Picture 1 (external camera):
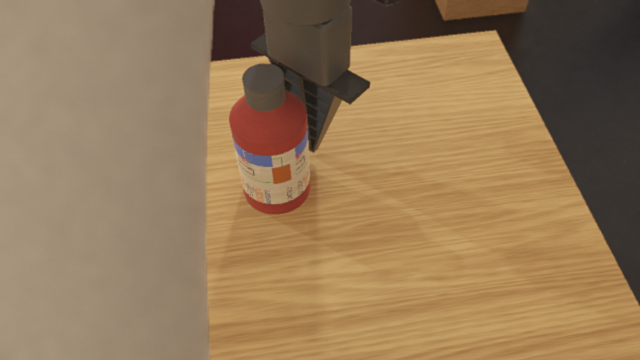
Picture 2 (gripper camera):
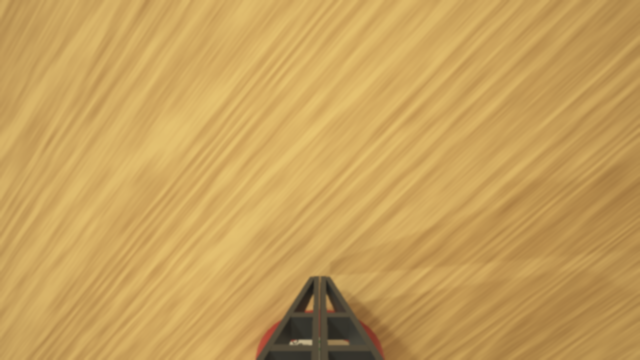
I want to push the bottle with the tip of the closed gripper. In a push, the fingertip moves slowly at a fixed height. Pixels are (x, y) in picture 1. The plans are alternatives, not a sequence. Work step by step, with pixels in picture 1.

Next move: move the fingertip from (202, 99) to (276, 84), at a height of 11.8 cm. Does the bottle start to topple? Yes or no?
Center of mass: (271, 146)
The push is 11.8 cm up, and the edge of the base is 2.8 cm past the center of mass.
Tipping takes table friction over about 0.2, and most tables have more.
Answer: Yes

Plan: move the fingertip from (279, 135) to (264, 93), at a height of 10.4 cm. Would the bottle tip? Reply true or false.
Center of mass: (271, 146)
The push is 10.4 cm up, and the edge of the base is 2.8 cm past the center of mass.
Tipping takes table friction over about 0.3, and most tables have more.
Answer: true
